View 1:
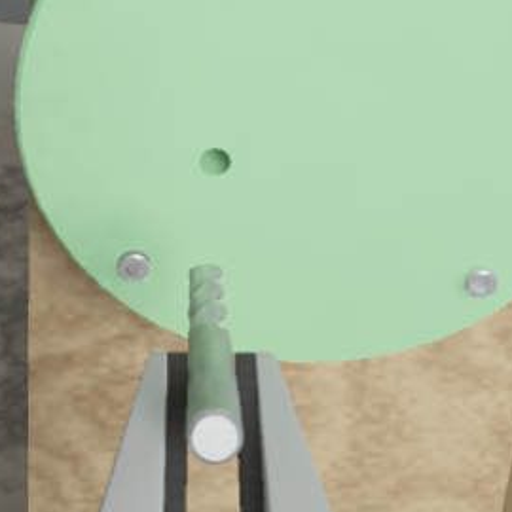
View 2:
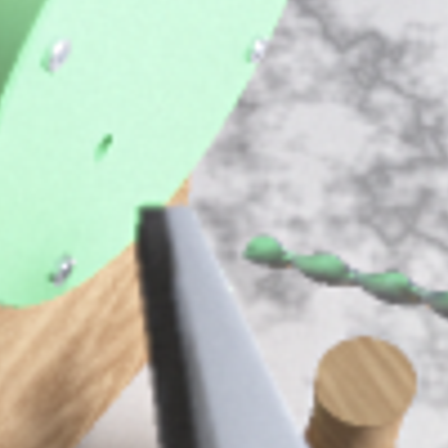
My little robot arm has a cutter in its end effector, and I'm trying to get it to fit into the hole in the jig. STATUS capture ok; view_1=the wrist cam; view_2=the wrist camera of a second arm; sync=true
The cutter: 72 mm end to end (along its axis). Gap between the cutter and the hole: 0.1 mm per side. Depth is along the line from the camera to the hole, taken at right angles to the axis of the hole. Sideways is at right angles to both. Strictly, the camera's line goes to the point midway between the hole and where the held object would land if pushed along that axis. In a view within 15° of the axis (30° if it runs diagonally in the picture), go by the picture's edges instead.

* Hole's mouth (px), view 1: (215, 161)
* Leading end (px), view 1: (205, 273)
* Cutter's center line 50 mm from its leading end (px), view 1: (211, 369)
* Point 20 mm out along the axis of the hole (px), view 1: (216, 235)
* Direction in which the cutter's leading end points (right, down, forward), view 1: [0.00, -0.01, 1.00]
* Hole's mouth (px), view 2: (102, 148)
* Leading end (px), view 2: (251, 247)
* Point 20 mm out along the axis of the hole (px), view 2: (207, 210)
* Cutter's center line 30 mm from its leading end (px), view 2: (413, 293)
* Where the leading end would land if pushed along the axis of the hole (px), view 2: (96, 155)
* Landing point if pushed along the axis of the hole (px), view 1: (204, 160)
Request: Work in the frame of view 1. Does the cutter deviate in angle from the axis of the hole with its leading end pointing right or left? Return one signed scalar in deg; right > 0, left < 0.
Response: -1
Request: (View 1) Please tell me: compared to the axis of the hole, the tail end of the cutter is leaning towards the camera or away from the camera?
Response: Towards
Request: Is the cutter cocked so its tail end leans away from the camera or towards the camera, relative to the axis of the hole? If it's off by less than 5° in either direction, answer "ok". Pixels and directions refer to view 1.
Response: Towards
